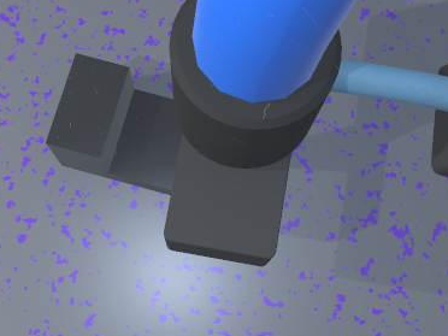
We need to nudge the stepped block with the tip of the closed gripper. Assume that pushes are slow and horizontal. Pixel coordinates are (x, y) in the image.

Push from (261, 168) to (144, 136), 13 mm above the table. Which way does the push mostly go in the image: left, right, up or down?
left

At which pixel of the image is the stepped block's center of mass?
(113, 126)

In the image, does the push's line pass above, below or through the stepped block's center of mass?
Through it

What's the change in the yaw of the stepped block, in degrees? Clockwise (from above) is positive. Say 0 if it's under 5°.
0
